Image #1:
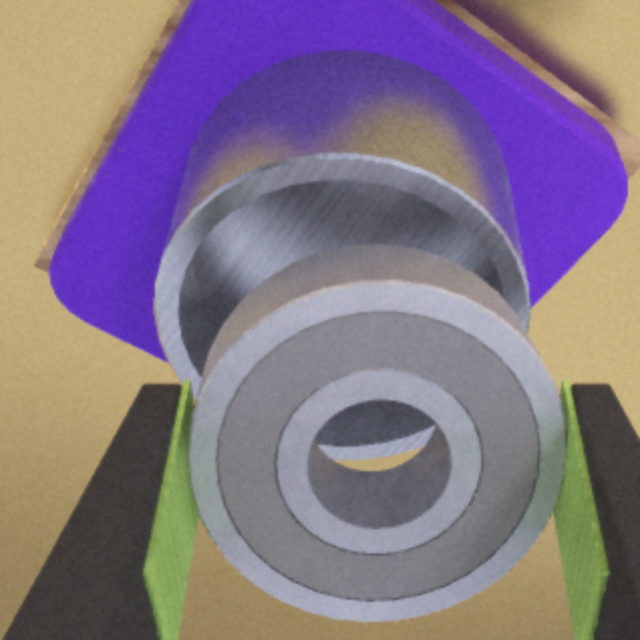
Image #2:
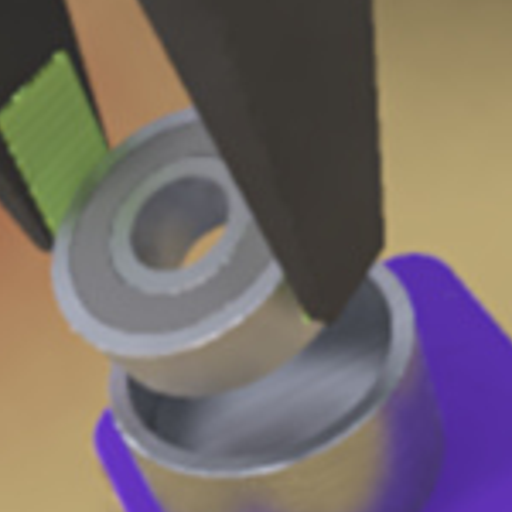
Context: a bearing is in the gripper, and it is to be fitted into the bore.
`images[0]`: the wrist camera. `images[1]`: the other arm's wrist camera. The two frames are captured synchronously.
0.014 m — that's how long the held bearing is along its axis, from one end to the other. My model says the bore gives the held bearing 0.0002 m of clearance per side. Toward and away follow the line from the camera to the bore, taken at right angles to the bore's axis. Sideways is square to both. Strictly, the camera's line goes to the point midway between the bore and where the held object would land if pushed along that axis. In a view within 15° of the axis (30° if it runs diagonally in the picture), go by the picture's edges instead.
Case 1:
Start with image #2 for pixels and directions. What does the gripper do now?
Tilt the bearing's rear end 15° right and 9° farther from the camera, pivoting on its leading end. Move the bearing 4.7 mm closer to the camera. Then guide it straight in.
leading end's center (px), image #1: [372, 413]
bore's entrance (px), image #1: [342, 327]
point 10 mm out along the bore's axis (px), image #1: [340, 379]
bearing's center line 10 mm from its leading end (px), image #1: [377, 450]
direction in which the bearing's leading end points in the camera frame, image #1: [-0.06, -0.45, 0.89]
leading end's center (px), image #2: [225, 268]
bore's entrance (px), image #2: [259, 346]
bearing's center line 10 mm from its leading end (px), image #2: [192, 235]
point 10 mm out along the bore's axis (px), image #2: [241, 301]
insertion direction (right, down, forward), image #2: [0.14, 0.72, 0.68]
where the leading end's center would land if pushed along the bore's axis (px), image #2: [249, 327]
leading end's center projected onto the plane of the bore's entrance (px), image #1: [372, 346]
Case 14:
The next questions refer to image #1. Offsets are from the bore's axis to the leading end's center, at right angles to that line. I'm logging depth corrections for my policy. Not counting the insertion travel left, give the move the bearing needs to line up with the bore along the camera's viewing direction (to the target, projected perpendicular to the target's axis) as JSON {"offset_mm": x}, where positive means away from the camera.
{"offset_mm": -2.8}
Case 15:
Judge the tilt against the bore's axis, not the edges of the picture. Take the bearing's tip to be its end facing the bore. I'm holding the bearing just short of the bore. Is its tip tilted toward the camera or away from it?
Away from the camera.
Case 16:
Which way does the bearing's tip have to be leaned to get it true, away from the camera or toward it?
Toward
